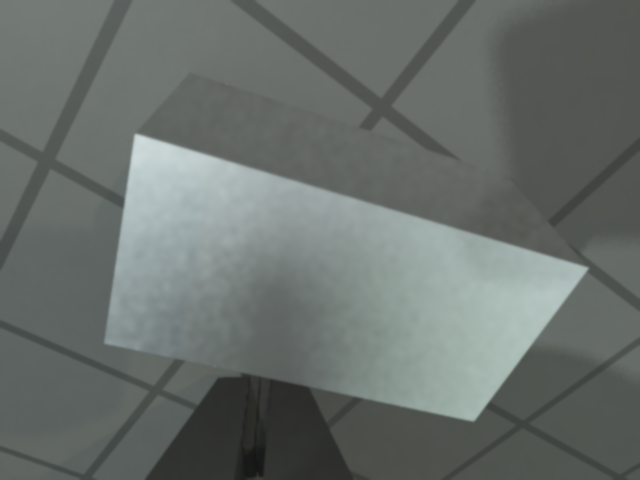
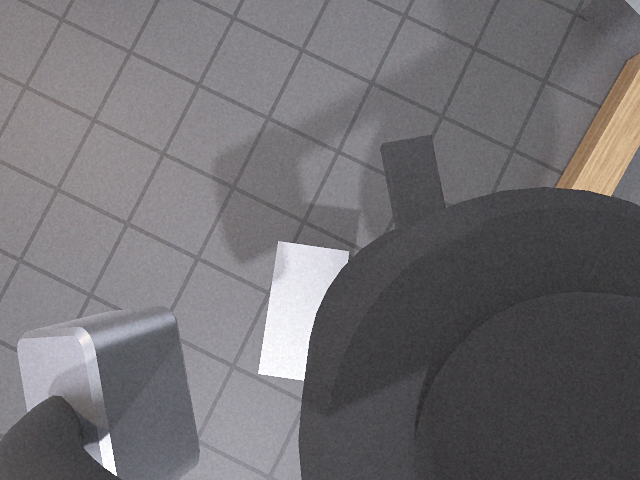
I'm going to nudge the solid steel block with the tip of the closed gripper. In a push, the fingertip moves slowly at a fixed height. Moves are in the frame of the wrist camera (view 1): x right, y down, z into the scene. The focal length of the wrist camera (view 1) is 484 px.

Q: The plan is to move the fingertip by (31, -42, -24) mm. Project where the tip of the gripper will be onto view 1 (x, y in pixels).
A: (424, 194)

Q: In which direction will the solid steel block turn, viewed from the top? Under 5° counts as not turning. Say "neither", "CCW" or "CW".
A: CCW

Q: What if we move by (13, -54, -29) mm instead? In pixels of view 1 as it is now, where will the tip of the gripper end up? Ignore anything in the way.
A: (319, 118)
